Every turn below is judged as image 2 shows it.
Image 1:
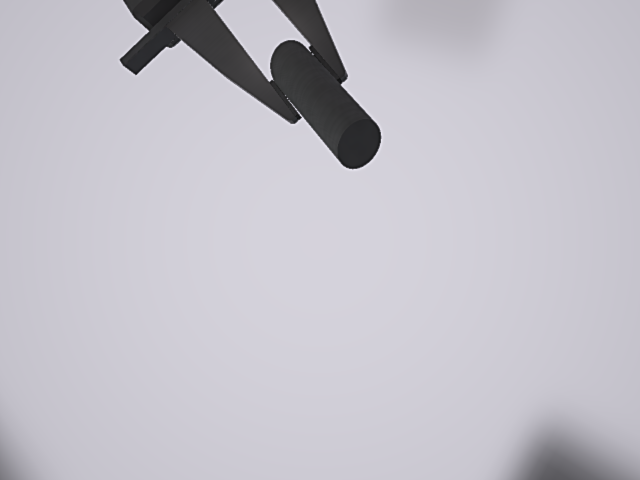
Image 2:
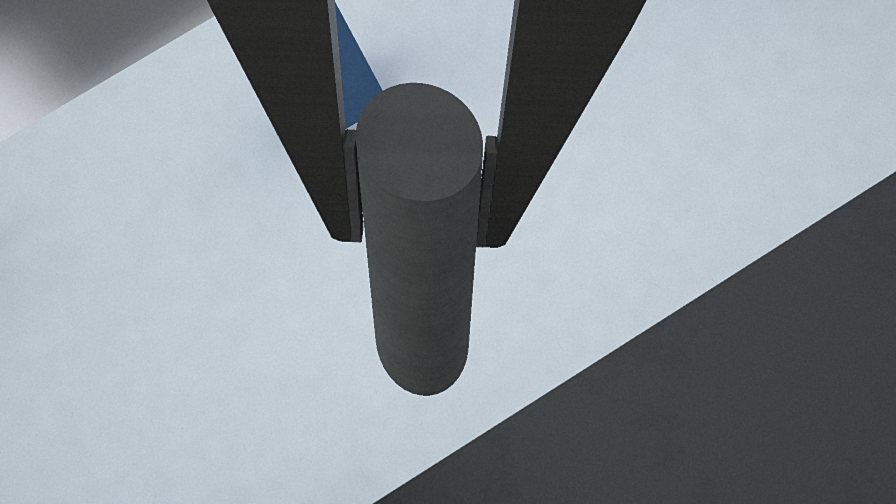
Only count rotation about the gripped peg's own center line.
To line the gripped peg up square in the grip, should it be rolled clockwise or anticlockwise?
clockwise
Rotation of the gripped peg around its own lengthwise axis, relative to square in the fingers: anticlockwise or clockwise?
anticlockwise
